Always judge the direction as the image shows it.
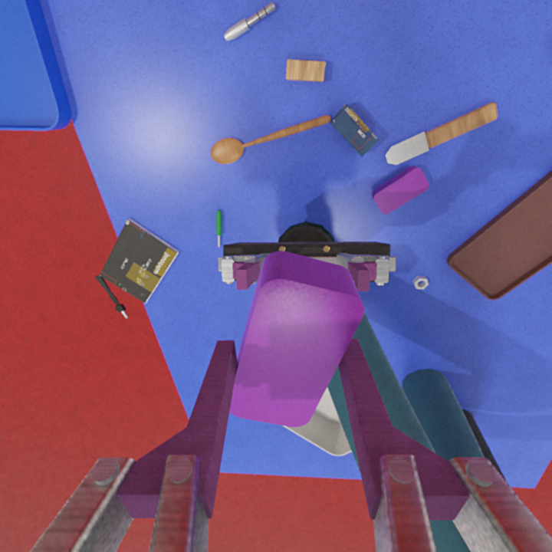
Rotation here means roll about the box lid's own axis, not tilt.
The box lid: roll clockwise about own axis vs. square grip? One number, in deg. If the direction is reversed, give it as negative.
17
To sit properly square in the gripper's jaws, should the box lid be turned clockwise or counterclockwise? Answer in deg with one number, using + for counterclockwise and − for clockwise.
17
